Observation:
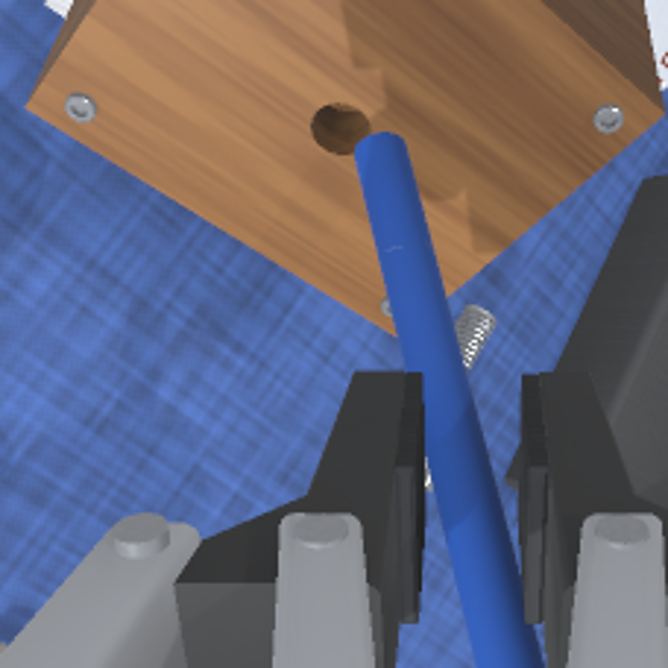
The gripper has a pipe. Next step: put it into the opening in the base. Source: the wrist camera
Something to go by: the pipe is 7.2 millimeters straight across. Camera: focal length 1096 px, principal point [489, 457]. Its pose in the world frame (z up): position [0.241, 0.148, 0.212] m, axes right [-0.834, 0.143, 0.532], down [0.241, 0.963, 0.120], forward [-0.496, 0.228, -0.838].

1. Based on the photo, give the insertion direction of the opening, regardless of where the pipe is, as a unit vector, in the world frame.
[-0.49, -0.60, -0.63]

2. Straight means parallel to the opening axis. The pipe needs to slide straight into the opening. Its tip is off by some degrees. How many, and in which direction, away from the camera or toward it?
11 degrees, toward the camera.

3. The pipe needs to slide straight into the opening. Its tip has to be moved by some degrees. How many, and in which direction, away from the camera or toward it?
11 degrees, away from the camera.

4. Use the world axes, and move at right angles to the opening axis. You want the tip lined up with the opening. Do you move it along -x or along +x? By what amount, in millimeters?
4.8 mm +x

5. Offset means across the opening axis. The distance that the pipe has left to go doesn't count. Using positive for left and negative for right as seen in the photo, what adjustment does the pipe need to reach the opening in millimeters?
+5.6 mm

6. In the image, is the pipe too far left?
No

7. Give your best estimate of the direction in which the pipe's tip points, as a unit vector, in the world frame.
[-0.22, -0.78, -0.58]

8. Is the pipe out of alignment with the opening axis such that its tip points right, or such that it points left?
Left

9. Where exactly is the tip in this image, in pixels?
[380, 151]

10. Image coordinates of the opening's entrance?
[341, 129]

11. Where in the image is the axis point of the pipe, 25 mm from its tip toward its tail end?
[418, 304]

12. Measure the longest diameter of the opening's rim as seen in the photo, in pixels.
61

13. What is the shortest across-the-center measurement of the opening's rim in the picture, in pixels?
51

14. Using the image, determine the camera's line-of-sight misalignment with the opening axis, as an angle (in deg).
35

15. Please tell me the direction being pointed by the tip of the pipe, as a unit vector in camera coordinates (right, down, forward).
[-0.23, -0.88, 0.42]

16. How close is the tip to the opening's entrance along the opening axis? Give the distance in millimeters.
4.9 mm

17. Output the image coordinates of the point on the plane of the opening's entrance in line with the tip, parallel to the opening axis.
[382, 130]

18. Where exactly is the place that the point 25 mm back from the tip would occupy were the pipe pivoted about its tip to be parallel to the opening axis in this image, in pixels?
[368, 276]
